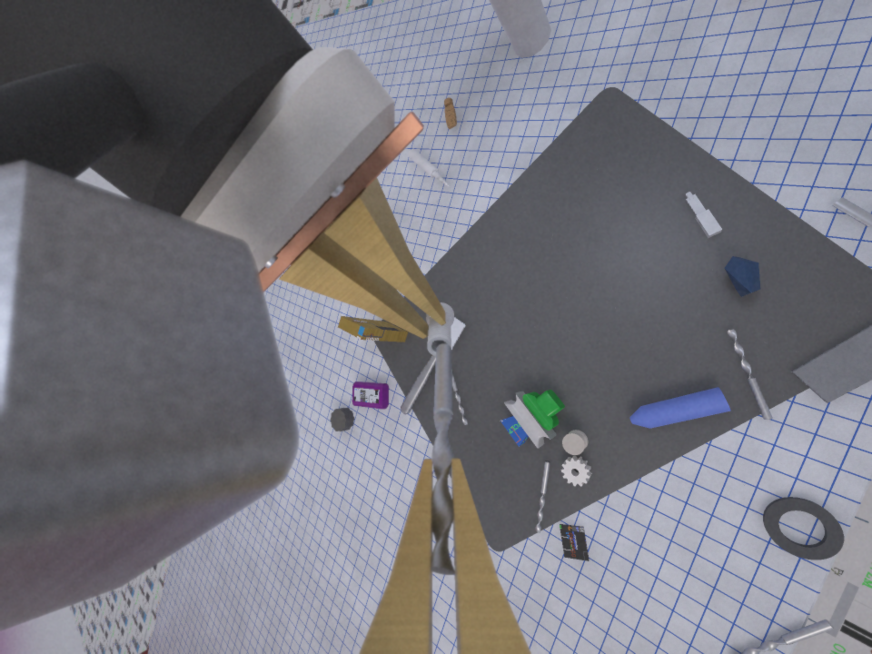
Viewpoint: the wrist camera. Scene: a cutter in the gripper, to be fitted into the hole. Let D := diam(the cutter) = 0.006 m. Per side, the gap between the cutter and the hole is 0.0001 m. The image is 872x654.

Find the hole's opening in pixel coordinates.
(439, 347)
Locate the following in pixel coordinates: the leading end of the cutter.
(444, 349)
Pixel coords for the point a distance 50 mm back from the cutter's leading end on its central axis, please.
(442, 458)
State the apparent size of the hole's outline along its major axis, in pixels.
16 px
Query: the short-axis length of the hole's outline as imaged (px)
13 px
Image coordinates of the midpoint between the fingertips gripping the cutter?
(441, 466)
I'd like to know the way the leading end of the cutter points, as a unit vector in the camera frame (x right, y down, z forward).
[0.02, -0.54, 0.84]
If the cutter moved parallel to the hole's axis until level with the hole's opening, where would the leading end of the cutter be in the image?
(444, 345)
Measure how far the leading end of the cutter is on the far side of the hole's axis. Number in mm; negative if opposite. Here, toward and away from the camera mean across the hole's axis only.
-0.7
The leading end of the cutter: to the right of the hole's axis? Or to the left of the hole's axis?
right
